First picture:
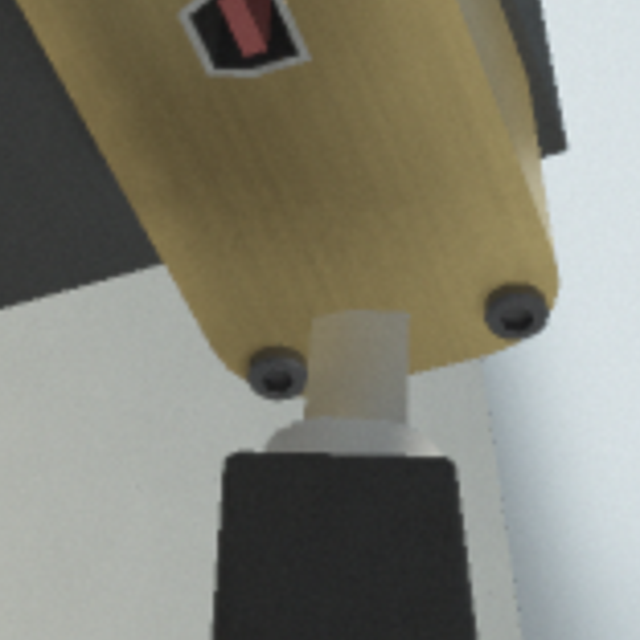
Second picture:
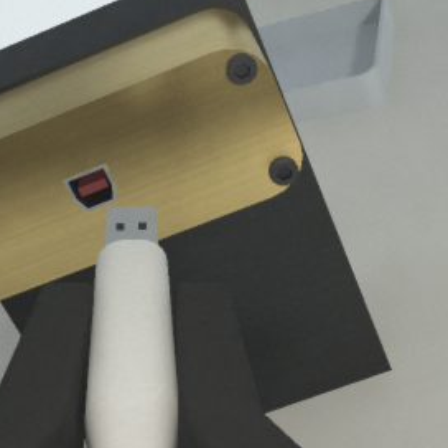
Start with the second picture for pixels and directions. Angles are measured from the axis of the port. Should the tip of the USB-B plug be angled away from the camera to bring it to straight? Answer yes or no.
yes

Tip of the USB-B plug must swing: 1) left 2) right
2

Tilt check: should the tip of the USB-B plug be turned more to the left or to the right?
right

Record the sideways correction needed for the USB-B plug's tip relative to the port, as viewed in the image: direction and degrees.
Right, 2.3°

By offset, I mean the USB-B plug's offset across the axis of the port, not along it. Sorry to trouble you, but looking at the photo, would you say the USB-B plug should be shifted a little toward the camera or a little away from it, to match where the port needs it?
away

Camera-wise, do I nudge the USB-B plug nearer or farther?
farther

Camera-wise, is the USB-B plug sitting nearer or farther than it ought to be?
nearer

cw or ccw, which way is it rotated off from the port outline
cw

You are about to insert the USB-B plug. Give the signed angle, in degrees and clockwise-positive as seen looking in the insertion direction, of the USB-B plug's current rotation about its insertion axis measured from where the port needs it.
+22.9°

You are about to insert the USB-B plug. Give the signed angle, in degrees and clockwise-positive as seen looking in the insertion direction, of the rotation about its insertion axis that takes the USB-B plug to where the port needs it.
-22.9°

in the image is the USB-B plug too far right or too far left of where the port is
too far right
